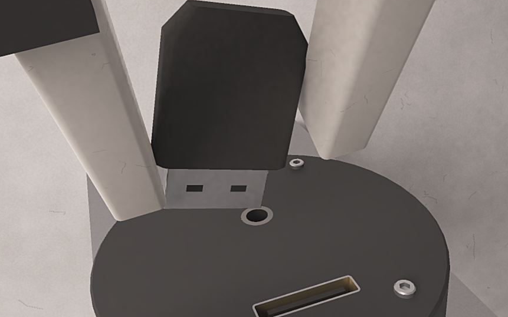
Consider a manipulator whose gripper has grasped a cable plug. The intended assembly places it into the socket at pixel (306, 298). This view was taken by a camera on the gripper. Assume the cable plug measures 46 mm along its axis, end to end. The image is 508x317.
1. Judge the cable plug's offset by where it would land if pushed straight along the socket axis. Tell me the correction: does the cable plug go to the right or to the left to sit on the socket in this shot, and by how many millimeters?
To the right, 19.0 millimeters

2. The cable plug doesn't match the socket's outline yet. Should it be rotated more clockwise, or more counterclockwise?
It should be rotated more counterclockwise.

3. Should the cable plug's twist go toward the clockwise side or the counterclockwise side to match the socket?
counterclockwise

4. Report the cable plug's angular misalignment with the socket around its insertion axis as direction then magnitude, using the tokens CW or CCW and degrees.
CW 2

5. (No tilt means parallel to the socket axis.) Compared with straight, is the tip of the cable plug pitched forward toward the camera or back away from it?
The tip is pitched forward toward the camera.

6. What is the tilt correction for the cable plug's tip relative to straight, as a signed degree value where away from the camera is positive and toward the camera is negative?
+3°

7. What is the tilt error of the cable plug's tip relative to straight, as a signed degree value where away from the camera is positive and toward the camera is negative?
-3°

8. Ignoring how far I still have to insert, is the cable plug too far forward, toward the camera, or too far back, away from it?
It's too far back.

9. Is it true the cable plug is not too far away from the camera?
No

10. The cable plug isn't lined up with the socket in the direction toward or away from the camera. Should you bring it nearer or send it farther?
Nearer

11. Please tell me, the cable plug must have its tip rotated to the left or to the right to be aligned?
To the right.
